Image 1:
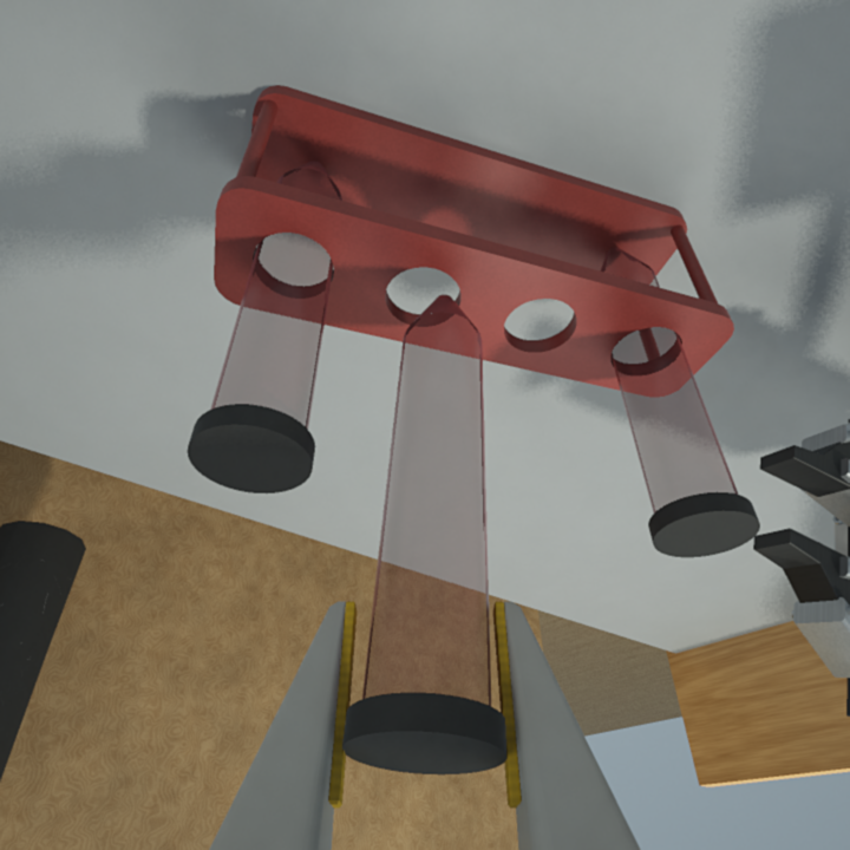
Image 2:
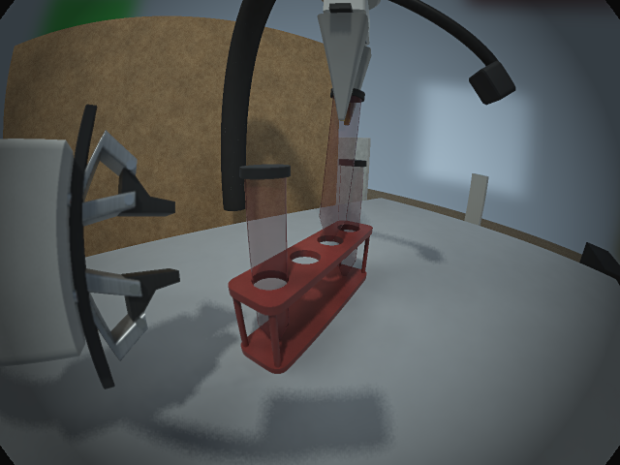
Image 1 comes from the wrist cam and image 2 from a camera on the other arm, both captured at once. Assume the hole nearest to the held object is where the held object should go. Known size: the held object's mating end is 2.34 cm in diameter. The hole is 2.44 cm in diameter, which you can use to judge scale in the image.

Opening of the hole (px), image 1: x=423, y=298
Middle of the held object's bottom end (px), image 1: x=444, y=301
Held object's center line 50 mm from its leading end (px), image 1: x=439, y=416
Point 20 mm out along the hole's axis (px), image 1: x=423, y=342
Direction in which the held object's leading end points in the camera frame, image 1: [0.05, -0.74, 0.67]
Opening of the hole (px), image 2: x=330, y=240
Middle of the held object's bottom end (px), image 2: x=329, y=240
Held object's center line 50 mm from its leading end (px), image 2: x=337, y=184
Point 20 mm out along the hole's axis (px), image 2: x=331, y=219
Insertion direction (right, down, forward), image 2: [-0.02, 0.94, 0.35]
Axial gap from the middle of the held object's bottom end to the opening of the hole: 2.1 mm
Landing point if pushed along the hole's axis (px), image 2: x=329, y=242
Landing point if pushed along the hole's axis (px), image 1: x=444, y=297

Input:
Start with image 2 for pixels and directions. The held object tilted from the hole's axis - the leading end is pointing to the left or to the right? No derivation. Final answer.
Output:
Left

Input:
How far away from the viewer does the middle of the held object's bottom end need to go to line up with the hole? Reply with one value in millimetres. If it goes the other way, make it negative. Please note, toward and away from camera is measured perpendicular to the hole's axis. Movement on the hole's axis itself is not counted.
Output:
+6.7

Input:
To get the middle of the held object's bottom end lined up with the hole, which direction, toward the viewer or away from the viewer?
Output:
Away

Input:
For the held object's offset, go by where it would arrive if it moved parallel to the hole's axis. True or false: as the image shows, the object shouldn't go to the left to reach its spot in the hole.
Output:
True

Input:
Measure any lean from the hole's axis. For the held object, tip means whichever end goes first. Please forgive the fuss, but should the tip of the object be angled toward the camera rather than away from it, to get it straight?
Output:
No

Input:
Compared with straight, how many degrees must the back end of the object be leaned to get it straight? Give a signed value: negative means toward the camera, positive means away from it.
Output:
-2°
